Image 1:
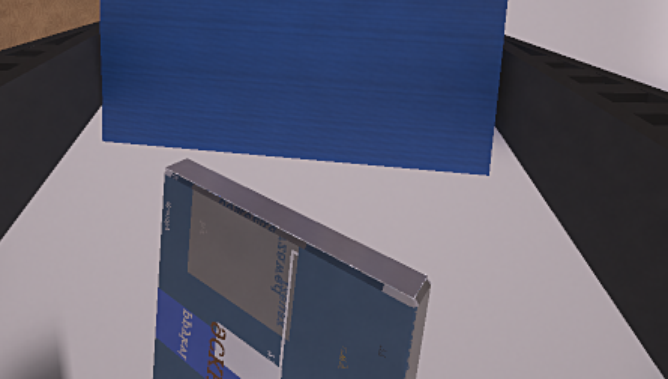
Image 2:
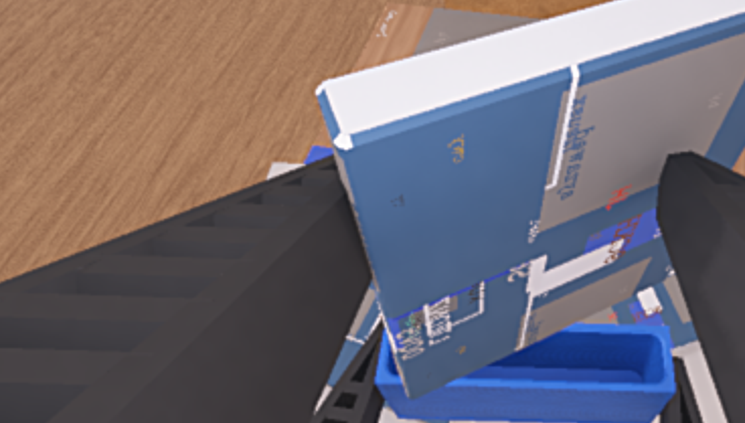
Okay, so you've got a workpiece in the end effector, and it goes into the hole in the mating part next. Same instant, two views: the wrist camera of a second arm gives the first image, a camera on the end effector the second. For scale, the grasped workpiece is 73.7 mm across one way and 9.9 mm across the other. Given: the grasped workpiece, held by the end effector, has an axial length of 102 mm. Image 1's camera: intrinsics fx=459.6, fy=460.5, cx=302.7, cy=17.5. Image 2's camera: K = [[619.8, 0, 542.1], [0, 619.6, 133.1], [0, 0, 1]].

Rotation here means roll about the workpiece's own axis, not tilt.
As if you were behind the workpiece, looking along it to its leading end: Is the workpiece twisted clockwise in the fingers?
no

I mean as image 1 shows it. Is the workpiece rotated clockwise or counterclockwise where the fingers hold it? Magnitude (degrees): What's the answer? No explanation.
clockwise, 28°

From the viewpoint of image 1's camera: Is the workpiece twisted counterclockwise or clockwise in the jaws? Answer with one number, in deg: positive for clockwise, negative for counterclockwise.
+28

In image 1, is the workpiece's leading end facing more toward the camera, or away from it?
toward
